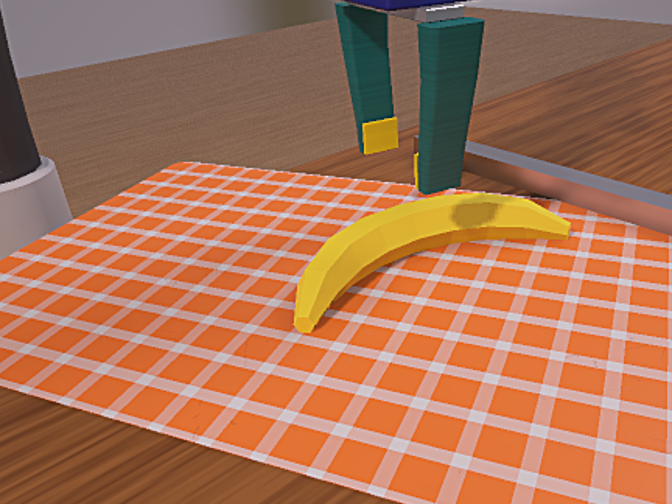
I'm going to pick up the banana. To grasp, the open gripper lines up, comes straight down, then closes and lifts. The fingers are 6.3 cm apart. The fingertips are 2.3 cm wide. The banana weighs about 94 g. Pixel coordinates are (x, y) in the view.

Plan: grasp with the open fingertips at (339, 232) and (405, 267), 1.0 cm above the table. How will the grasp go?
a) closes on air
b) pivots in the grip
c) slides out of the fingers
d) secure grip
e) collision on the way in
d
